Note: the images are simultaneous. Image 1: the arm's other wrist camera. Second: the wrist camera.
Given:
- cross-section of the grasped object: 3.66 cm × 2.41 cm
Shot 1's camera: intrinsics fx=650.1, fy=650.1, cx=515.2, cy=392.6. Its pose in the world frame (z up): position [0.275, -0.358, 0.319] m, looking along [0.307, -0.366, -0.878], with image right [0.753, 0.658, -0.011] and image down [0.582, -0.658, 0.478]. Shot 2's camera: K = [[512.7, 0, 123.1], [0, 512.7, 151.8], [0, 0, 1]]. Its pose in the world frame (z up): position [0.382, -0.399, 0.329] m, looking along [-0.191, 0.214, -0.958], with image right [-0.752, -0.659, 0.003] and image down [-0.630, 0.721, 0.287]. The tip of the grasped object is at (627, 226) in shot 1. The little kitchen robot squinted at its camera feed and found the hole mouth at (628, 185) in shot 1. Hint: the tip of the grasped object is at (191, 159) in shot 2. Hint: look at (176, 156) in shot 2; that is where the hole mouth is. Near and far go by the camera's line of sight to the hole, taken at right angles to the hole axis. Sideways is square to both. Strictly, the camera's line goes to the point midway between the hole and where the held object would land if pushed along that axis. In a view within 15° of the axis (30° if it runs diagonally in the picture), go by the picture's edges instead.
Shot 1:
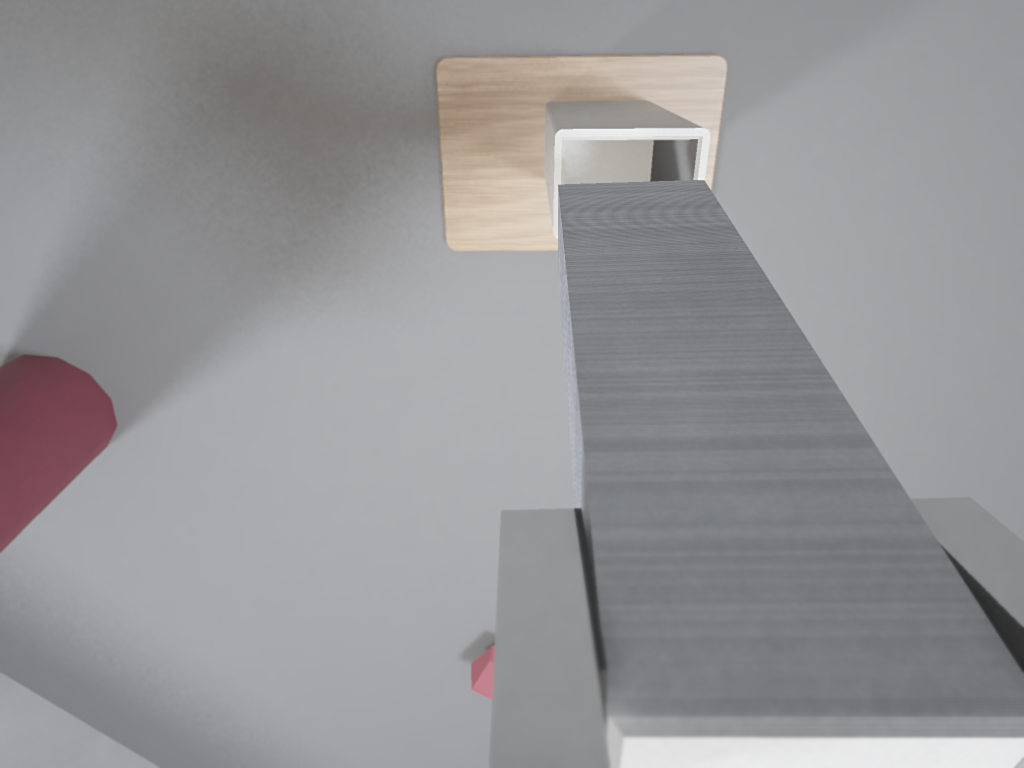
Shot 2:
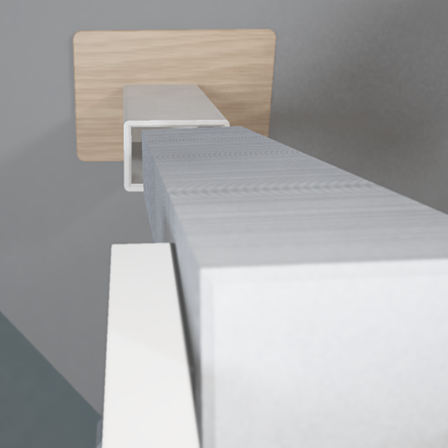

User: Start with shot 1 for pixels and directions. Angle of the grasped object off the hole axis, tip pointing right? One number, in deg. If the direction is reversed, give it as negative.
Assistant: 1
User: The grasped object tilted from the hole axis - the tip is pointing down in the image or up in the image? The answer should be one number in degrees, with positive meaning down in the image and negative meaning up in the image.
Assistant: -8
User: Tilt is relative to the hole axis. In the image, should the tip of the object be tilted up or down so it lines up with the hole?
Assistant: down
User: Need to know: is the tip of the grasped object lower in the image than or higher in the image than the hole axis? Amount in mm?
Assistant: 5.8 mm lower
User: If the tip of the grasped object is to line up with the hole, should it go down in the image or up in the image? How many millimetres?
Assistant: 5.8 mm up
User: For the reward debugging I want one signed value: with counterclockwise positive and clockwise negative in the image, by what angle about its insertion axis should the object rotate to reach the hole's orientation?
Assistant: -2°
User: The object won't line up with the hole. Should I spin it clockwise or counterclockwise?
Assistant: Spin it 2° clockwise.
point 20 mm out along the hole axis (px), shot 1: (639, 200)
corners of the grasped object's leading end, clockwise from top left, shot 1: (562, 187), (697, 183), (687, 262), (562, 265)
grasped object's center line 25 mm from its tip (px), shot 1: (639, 267)
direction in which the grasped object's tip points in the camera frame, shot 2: [-0.01, -0.15, 0.99]
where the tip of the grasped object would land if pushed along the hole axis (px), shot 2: (184, 142)
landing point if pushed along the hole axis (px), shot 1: (616, 206)
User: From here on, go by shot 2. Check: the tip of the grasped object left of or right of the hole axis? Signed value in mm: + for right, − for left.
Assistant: 5.2
